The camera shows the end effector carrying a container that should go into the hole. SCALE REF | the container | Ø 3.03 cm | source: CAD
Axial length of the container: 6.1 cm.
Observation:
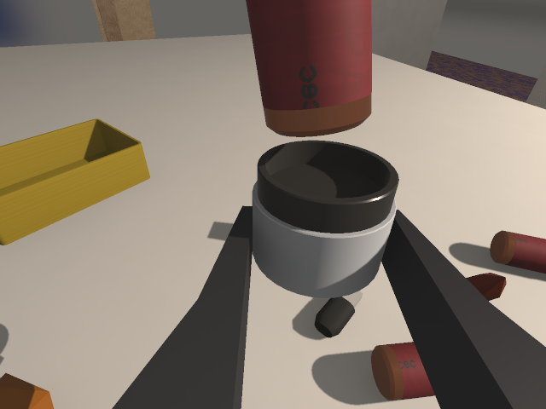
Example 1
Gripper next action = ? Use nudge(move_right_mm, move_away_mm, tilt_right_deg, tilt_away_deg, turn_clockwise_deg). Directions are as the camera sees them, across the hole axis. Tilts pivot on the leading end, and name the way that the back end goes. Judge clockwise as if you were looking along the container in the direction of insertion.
nudge(4.2, -5.9, 11, -3, 0)
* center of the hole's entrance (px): (326, 165)
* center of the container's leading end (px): (317, 123)
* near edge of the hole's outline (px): (324, 196)
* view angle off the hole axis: 65°
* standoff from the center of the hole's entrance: 10 mm
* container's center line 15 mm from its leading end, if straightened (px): (324, 68)
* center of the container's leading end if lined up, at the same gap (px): (331, 131)
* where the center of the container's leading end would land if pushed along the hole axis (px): (314, 156)
